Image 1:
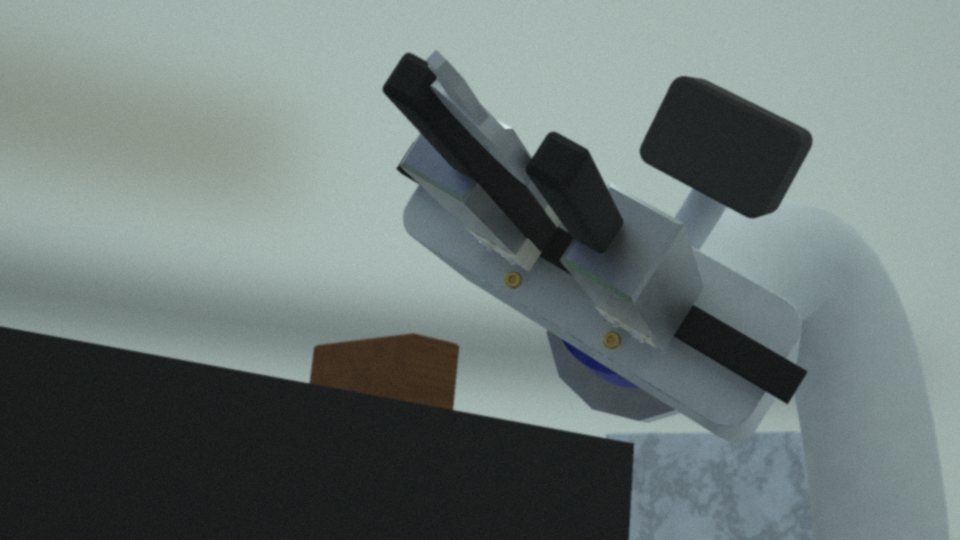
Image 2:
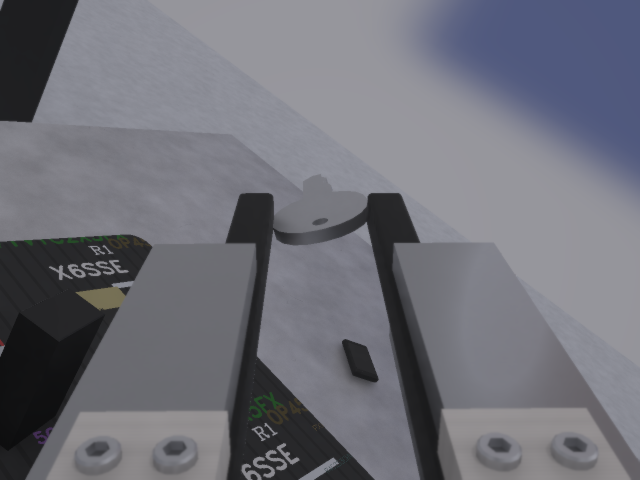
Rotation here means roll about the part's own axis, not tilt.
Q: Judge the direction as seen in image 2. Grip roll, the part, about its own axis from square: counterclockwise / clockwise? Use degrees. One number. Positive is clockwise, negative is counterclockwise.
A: -13
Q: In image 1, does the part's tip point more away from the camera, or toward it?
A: Toward
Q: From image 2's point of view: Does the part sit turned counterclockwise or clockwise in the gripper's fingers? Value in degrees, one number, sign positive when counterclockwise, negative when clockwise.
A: +13
